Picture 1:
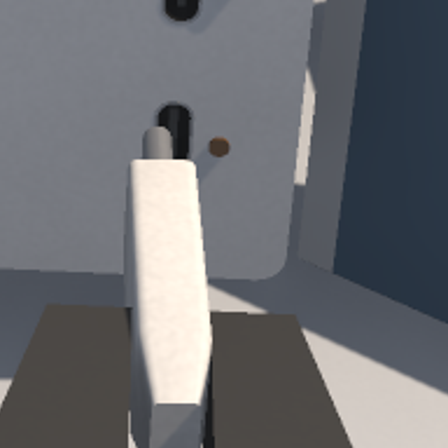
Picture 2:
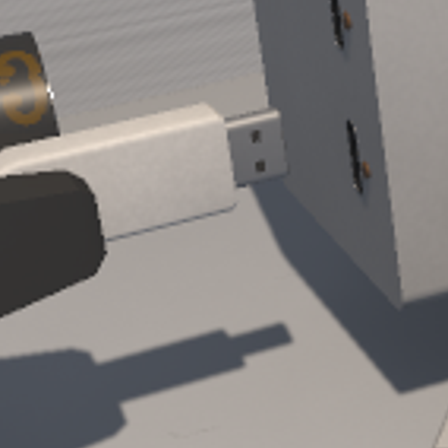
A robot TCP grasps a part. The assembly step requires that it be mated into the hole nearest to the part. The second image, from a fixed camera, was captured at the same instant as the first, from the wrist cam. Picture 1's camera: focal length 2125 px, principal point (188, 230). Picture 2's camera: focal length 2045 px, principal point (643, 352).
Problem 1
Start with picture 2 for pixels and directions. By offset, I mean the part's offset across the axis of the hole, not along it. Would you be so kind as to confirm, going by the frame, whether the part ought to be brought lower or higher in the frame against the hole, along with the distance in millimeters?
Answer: Lower, 3.6 mm
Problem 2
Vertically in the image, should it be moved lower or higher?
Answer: Lower
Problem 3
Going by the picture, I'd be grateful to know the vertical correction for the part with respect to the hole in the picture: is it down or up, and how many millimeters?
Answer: Down, 3.6 mm
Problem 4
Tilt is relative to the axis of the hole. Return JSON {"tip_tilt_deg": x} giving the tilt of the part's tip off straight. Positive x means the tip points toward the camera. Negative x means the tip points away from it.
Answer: {"tip_tilt_deg": -3}
